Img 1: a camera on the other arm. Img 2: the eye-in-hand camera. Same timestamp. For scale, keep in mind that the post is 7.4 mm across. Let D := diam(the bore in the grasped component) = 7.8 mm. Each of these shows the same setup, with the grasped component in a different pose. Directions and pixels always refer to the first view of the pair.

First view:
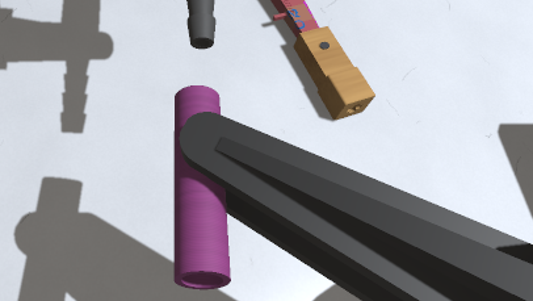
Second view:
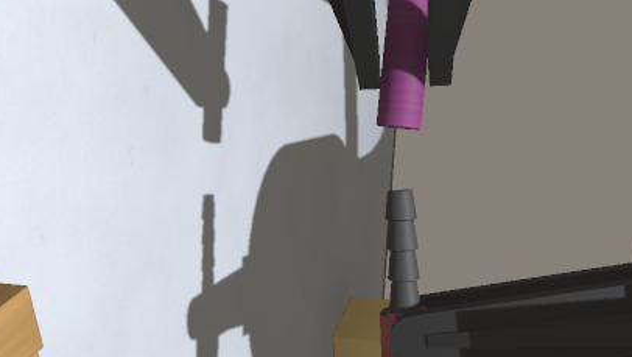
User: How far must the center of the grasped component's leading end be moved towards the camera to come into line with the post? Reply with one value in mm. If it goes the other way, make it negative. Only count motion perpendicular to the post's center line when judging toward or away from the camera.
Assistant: -0.3
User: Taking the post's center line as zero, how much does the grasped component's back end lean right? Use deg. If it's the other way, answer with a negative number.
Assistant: 0
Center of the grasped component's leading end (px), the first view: (196, 97)
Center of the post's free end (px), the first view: (202, 43)
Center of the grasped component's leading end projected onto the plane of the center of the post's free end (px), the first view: (195, 42)

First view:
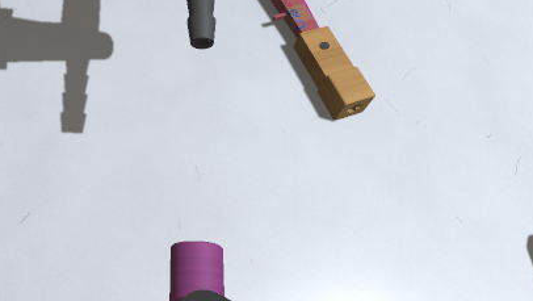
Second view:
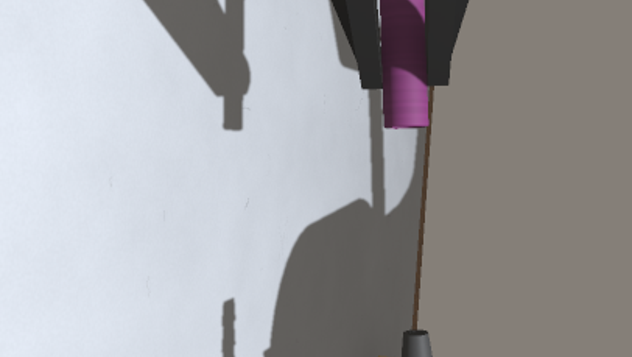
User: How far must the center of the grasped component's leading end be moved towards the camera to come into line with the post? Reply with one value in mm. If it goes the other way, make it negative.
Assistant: 0.2
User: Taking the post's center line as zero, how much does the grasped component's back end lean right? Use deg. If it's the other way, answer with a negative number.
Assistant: -1
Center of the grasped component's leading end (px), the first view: (196, 246)
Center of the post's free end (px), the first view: (202, 43)
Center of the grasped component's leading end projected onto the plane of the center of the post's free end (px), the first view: (192, 43)

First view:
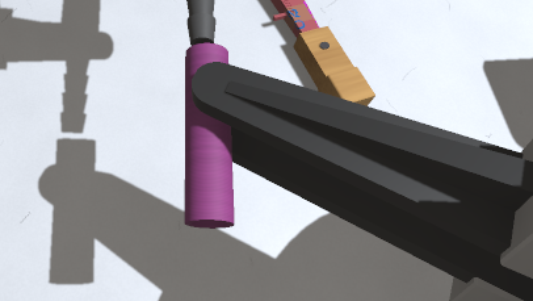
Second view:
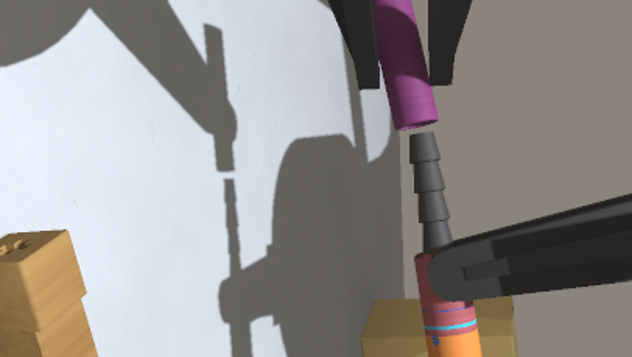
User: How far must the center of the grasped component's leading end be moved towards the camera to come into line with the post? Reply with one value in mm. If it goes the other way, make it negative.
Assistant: 0.7
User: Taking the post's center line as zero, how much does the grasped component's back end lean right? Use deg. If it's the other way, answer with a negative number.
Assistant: -1
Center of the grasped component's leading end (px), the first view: (206, 51)
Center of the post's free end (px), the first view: (202, 43)
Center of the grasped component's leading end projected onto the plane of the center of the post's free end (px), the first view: (206, 44)
